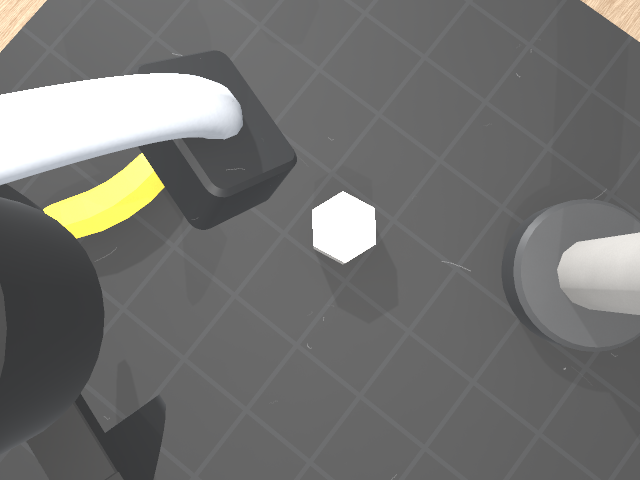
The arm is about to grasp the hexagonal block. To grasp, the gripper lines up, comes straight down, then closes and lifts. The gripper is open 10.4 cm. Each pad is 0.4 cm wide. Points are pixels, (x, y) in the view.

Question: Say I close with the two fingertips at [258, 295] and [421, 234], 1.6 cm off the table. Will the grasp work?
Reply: No
